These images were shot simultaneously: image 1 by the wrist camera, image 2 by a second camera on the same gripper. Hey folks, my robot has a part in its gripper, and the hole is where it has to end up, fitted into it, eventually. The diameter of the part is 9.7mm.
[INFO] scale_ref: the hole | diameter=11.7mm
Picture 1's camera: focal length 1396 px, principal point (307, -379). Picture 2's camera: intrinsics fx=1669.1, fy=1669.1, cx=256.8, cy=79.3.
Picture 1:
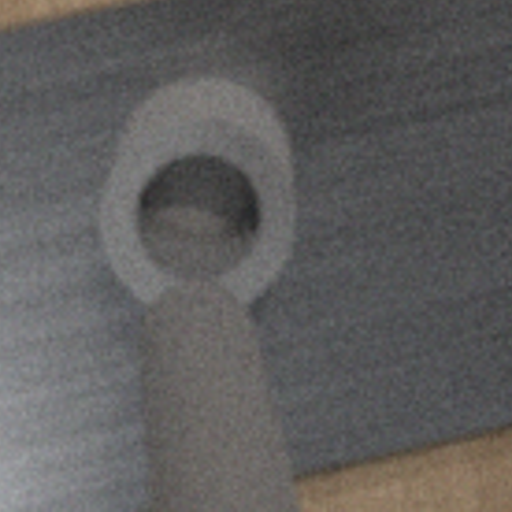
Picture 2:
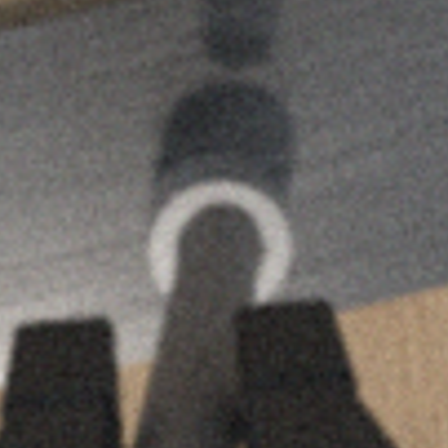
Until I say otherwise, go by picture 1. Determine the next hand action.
Tilt the part's tail end 6.6° left, pivoting on its tip. Shift the part 1 mm left and 6 mm closer to the camera. Then slide it straight in.
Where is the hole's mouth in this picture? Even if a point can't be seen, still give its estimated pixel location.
(198, 217)
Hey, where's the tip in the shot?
(195, 337)
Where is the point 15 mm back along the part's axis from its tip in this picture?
(211, 428)
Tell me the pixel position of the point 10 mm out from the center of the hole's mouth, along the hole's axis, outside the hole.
(193, 262)
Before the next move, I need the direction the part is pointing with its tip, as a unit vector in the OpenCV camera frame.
[-0.16, 0.06, 0.99]
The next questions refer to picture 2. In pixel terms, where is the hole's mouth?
(220, 249)
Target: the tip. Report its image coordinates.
(222, 239)
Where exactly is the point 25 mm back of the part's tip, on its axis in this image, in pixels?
(208, 321)
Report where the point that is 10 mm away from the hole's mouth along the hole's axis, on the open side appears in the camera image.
(224, 277)
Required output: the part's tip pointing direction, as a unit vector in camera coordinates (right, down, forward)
[0.04, -0.26, 0.97]
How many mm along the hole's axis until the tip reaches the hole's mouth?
12 mm
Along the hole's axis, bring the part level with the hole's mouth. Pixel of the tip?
(217, 208)
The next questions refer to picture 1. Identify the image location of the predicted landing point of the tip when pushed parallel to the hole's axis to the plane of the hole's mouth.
(200, 278)
